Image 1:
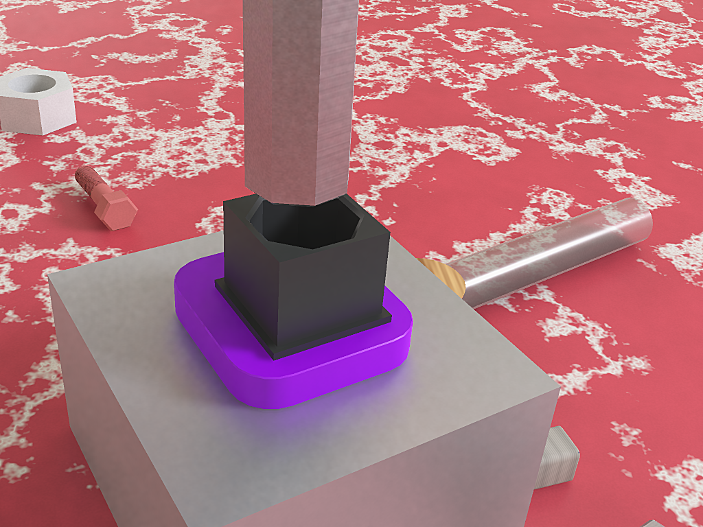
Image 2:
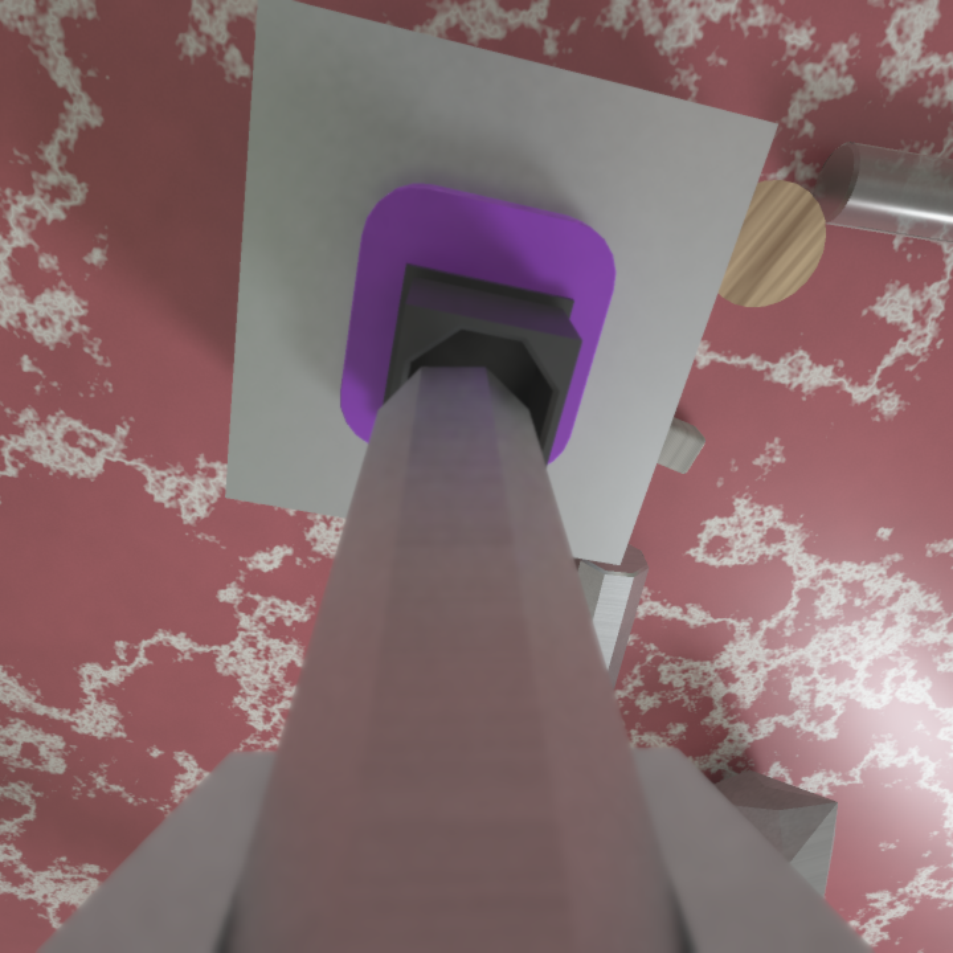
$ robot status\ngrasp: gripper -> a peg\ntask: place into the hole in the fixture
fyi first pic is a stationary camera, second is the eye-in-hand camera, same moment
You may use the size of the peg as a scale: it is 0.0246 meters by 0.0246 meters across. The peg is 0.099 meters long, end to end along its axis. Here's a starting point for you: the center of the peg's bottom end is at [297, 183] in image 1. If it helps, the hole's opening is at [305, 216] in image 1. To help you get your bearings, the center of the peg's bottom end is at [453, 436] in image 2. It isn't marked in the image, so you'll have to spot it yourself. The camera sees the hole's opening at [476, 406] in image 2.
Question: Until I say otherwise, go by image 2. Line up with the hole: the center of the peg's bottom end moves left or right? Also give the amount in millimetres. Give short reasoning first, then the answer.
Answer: Tip at [453, 436], hole at [476, 406]
Gap along the axis ≈ 11.5 mm
Pushed straight in, it lands at [454, 412]
Its miss has a component of 22.5 px left
Scale that way ≈ 5.47 px/mm
Offset = 22.5 / 5.47 = 4.1 mm
Answer: Right, 4.1 mm
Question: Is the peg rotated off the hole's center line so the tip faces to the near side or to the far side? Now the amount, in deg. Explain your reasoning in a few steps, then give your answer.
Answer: Tip at [453, 436]
50 mm back along its center line: [454, 613]
If it were straight, that would be at [451, 623]
The difference has a component of 9.8 px to the near side
At about 7.84 px/mm, that's 9.8 / 7.84 = 1.3 mm
Its back end leans asin(1.3 / 50) = 1° that way, so its tip points to the far side
Answer: Far side, 1°
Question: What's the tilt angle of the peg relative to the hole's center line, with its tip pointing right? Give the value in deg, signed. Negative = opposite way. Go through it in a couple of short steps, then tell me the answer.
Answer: Tip at [453, 436]
50 mm back along its center line: [454, 613]
If it were straight, that would be at [451, 623]
The difference has a component of 3.0 px right
At about 9.68 px/mm, that's 3.0 / 9.68 = 0.3 mm
Its back end leans asin(0.3 / 50) = 0° that way
Answer: 0
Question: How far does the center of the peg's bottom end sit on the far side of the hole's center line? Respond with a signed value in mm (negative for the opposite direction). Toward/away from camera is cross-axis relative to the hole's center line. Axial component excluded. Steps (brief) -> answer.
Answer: Image 2: tip at [453, 436], hole at [476, 406]
Image 1: tip at [297, 183], hole at [305, 216]
Let g be the gap along the axis, d the offset away from image 2's camera, and s the offset to the right in image 2
s ≈ -4.1 mm
In image 2 it looks 4.8 mm out along the axis: 0.35 g + 0.94 d + 0.04 s = 4.8
In image 1 it looks 8.0 mm out along the axis: 0.86 g - 0.37 d + 0.36 s = 8.0
Solving: g = 11.5 mm, d = 1.0 mm
Answer: +1.0
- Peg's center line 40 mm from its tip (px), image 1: [301, 22]
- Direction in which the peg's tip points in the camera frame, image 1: [-0.05, 0.84, 0.54]
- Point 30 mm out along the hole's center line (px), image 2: [481, 479]
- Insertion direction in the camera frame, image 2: [-0.03, -0.44, 0.90]
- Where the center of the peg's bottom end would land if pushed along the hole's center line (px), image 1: [296, 223]
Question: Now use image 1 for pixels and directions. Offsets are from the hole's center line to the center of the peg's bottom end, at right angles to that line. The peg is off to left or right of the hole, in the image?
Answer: Left
